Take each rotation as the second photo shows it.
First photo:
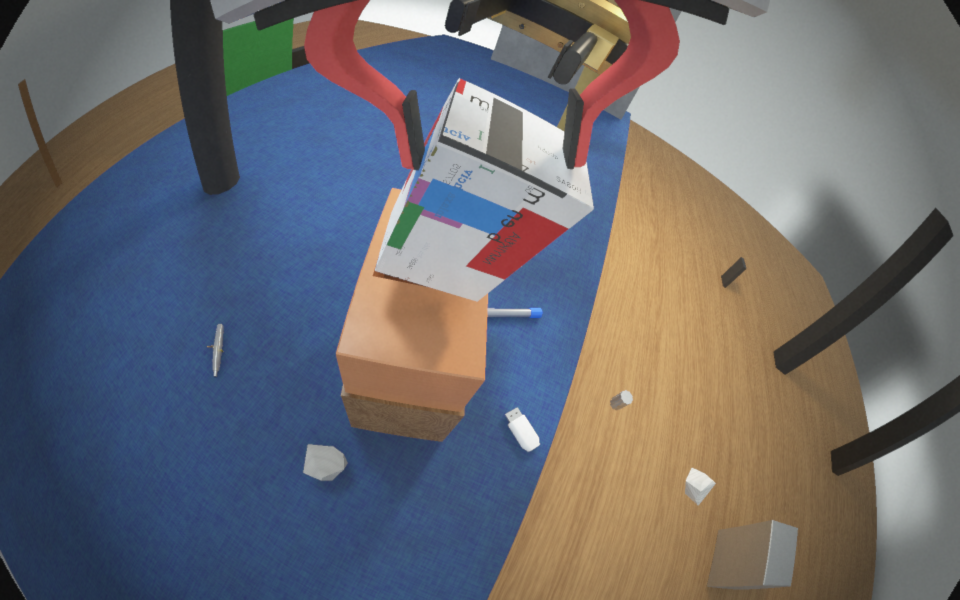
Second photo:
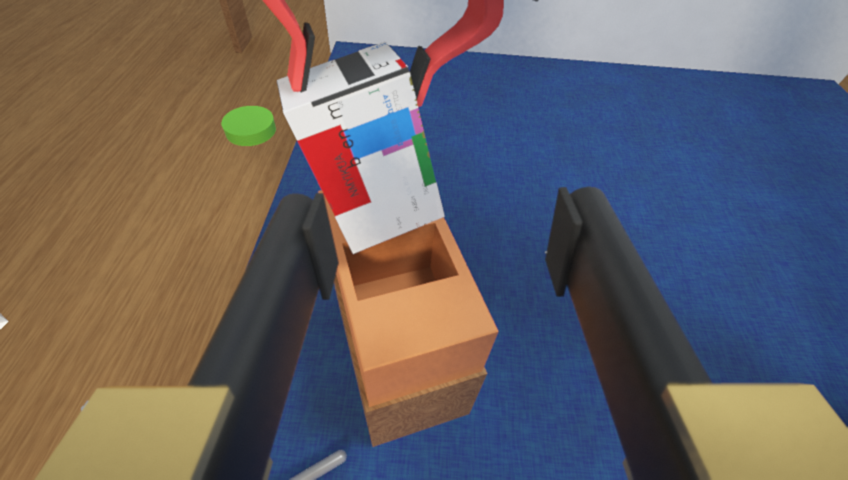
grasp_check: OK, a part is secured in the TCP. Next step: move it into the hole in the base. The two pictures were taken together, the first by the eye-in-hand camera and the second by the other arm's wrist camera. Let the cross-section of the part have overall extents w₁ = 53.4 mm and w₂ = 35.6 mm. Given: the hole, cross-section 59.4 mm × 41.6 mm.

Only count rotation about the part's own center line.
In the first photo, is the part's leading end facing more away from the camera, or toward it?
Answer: Away
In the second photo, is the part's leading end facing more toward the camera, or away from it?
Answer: Away
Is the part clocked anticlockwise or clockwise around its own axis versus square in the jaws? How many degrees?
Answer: 5° clockwise
